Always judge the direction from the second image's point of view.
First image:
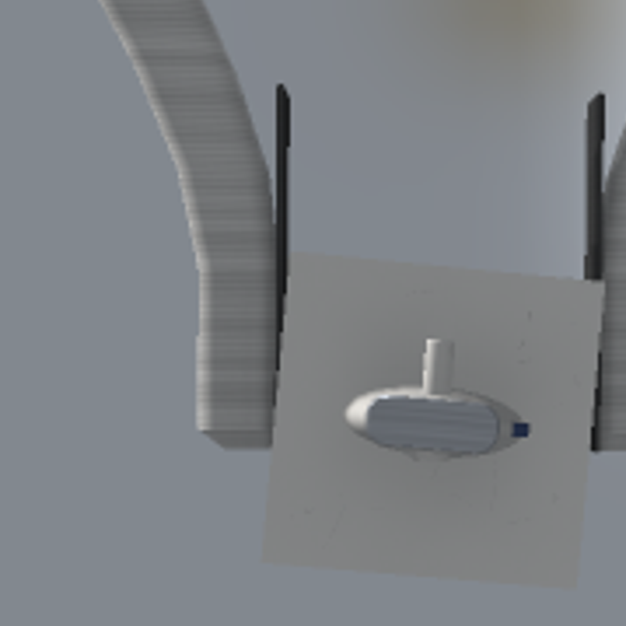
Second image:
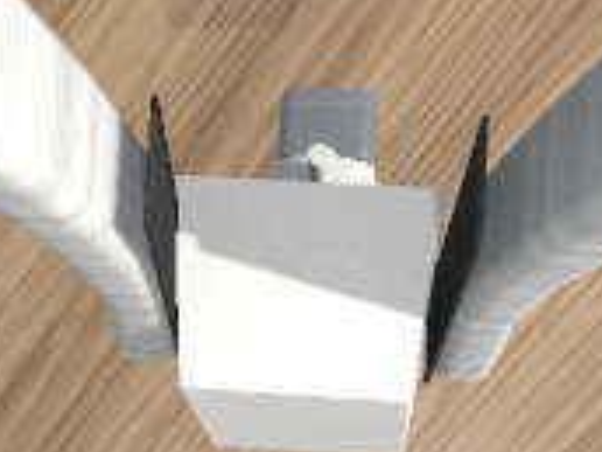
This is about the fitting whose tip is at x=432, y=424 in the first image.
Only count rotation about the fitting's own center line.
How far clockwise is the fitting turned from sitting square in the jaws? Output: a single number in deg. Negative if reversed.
-5
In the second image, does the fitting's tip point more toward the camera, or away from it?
Away
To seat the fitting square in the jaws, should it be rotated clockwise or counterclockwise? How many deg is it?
Clockwise, 5°
